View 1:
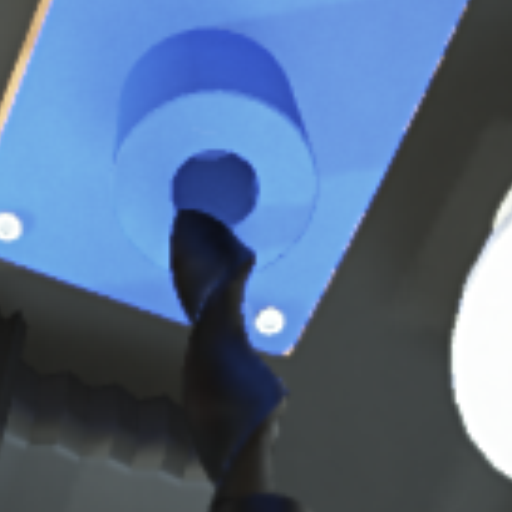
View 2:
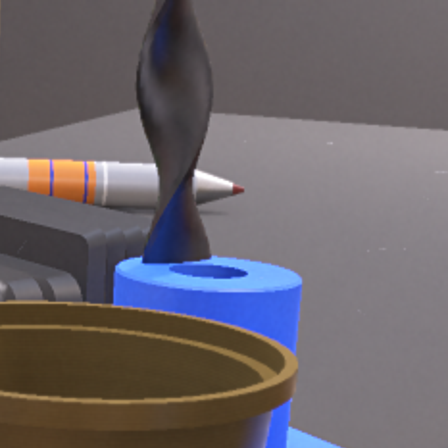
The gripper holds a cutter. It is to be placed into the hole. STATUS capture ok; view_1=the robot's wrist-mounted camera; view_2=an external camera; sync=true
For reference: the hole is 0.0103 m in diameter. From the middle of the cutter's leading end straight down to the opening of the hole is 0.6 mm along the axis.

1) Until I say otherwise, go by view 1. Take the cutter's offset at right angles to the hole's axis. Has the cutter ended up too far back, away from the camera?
Yes
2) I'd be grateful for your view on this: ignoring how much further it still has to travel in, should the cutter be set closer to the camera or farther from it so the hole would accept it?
closer
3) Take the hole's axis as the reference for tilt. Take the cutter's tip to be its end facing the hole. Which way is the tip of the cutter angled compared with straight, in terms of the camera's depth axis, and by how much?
Toward the camera, 4°
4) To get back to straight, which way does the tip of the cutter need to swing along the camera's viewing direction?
Away from the camera
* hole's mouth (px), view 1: [215, 190]
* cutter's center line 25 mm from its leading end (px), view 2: [174, 64]
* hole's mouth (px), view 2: [208, 271]
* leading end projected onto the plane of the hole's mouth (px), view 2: [176, 264]
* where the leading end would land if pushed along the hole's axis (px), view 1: [208, 232]
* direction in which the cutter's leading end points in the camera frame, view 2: [0.03, 0.96, 0.29]
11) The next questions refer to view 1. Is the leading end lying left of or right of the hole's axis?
left
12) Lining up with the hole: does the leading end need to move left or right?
right
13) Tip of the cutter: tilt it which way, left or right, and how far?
2° to the right
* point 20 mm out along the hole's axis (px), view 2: [220, 113]
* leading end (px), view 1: [208, 234]
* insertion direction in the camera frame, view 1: [0.11, -0.31, 0.94]
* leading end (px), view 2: [176, 260]
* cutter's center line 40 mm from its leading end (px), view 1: [244, 459]
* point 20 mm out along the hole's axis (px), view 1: [223, 271]
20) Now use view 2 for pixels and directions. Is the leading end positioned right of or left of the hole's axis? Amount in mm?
left, 4 mm
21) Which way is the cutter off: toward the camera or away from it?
Away from the camera, 3 mm.
